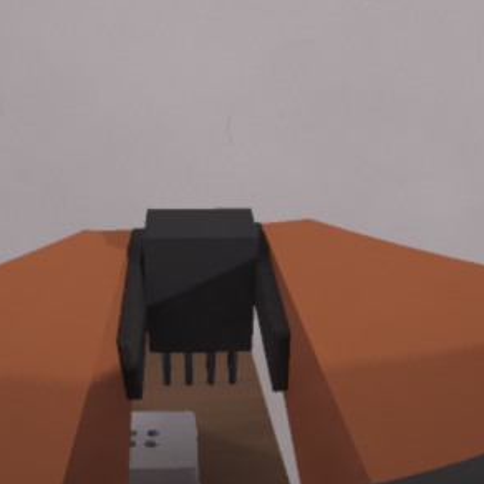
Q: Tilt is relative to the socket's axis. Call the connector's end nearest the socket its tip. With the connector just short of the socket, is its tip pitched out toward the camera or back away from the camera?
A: Back away from the camera
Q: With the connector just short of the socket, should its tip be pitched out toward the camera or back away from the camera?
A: Out toward the camera
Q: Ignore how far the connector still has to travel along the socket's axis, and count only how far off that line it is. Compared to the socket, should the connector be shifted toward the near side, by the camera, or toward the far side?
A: Toward the near side, 1.0 mm.
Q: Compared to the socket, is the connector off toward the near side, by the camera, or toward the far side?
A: Toward the far side, 1.0 mm.
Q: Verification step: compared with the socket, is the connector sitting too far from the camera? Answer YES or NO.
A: YES
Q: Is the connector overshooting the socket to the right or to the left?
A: right
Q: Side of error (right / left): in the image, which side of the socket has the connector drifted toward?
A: Right
